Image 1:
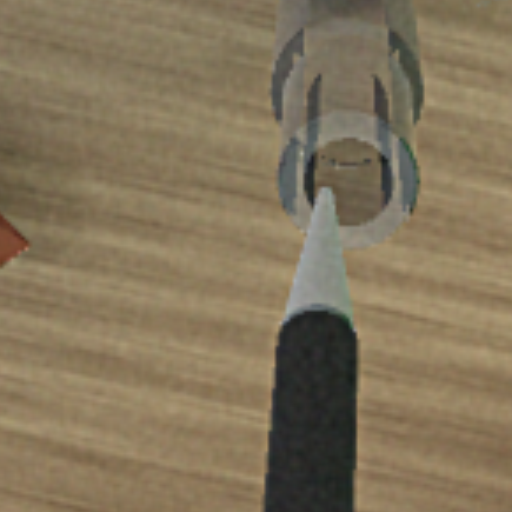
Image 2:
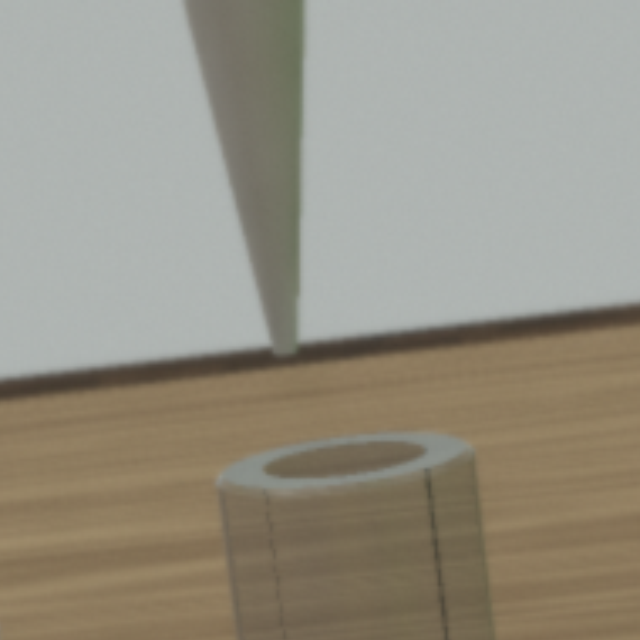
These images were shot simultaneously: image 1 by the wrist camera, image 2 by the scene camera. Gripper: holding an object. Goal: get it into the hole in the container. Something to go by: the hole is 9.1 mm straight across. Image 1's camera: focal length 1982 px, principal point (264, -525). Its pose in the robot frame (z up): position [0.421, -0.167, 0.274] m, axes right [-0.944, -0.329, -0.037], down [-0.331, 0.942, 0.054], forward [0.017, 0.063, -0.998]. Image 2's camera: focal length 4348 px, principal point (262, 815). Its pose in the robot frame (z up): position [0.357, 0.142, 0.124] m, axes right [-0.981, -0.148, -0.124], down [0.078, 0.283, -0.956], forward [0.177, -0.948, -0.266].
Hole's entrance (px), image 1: (348, 182)
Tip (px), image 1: (325, 193)
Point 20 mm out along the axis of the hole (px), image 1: (349, 272)
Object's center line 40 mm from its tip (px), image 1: (309, 499)
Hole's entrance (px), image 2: (344, 459)
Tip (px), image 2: (285, 350)
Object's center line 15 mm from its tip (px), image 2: (254, 87)
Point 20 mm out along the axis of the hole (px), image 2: (299, 95)
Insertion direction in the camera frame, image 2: [0.12, 0.96, 0.27]
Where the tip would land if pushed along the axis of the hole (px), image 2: (299, 461)
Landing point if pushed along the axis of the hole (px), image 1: (325, 167)

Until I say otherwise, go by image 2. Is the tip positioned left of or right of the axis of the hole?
Left

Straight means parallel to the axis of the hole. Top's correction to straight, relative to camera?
11° away from the camera.

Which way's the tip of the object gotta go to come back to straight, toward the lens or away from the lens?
Toward

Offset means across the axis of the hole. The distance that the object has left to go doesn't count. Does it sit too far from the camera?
Yes.

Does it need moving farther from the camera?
No.
